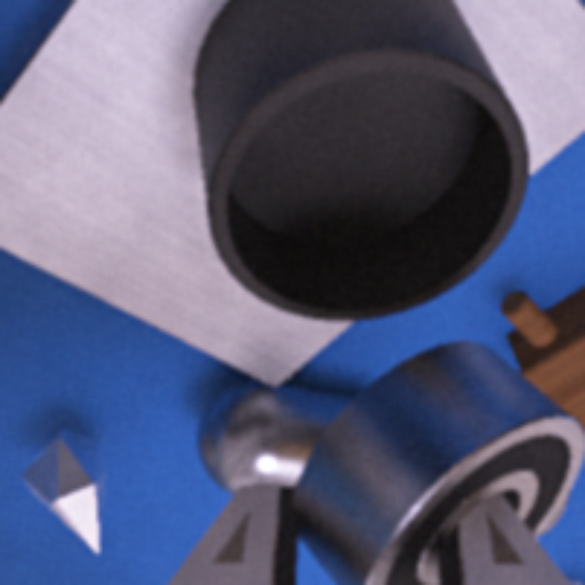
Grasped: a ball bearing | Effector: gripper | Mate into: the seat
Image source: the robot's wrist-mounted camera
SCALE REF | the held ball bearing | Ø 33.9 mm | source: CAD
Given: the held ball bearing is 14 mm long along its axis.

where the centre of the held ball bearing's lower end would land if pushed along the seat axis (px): (373,345)
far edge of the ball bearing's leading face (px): (418,512)
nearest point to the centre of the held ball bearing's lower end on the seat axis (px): (405,315)
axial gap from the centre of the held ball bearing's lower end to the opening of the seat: 18.8 mm
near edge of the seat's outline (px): (336,79)
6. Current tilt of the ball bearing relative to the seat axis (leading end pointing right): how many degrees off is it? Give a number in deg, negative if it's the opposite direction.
-26
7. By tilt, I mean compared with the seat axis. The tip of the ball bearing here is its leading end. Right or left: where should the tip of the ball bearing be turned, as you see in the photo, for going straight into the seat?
right
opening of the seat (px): (370,206)
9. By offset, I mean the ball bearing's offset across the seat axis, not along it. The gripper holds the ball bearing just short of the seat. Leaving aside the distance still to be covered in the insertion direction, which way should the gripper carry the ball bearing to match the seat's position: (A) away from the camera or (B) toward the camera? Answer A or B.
B
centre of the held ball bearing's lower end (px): (402,452)
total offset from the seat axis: 24.1 mm
